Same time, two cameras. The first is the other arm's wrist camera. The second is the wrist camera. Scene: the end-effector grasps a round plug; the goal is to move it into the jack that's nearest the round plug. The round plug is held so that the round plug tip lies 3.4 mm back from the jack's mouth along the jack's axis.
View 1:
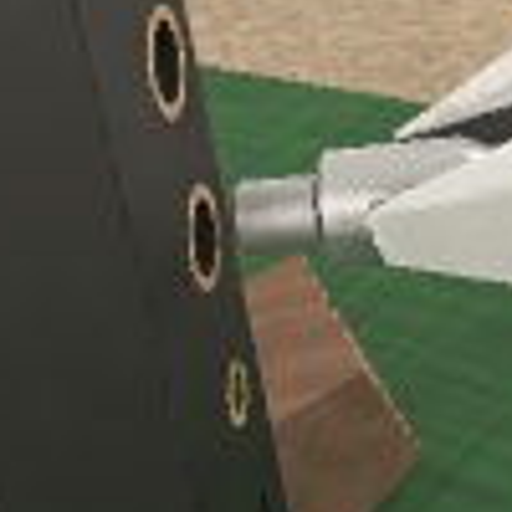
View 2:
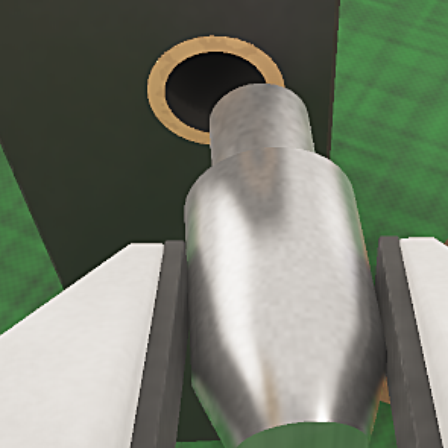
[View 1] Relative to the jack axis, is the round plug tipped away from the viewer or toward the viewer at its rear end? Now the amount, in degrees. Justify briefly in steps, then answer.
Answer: If it were straight, the round plug would be seen about 74° from end-on
It's seen about 76° from end-on
Its rear end leans 76 - 74 = 2° away from the viewer, so its tip points toward the viewer
Final answer: 2 deg away

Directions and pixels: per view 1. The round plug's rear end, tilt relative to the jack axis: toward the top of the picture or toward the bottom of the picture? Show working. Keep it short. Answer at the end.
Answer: Tip at (234, 221)
10 mm back along its center line: (303, 214)
If it were straight, that would be at (303, 217)
The difference has a component of 3.4 px toward the top of the picture
At about 7.19 px/mm, that's 3.4 / 7.19 = 0.5 mm
Its rear end leans asin(0.5 / 10) = 3° that way, so its tip points toward the bottom of the picture
Final answer: Up

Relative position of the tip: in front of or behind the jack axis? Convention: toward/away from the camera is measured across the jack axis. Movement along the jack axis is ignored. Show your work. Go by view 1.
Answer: View 1: tip at (234, 221), jack at (204, 237)
View 2: tip at (257, 114), jack at (216, 94)
Let g be the gap along the axis, d the offset away from view 1's camera, and s the offset downward in view 1
s ≈ -2.0 mm
In view 1 it looks 4.4 mm out along the axis: 0.96 g + 0.29 d = 4.4
In view 2 it looks 4.4 mm across the axis (right is positive): 0.92 d - 0.4 s = 4.4
Solving: g = 3.4 mm, d = 3.9 mm
Final answer: Behind

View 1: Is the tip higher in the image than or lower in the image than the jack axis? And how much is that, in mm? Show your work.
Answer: Tip at (234, 221), jack at (204, 237)
Gap along the axis ≈ 3.4 mm
Pushed straight in, it lands at (211, 222)
Its miss has a component of 14.6 px toward the top of the picture
Scale that way ≈ 7.13 px/mm
Offset = 14.6 / 7.13 = 2.0 mm
Final answer: 2.0 mm higher
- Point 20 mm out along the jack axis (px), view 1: (345, 229)
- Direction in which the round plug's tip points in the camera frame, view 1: [-0.97, 0.10, 0.23]
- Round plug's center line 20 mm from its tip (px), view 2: (276, 259)
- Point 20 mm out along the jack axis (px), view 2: (217, 237)
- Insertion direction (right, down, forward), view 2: [-0.05, -0.84, 0.54]
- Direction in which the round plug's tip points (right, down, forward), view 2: [-0.10, -0.82, 0.56]
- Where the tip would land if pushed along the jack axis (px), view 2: (256, 92)

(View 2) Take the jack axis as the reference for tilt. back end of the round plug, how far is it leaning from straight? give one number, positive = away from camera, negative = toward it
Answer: -2°

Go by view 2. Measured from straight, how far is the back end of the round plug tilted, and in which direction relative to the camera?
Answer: 2°, toward the camera

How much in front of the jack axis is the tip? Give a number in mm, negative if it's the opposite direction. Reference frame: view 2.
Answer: 0.2
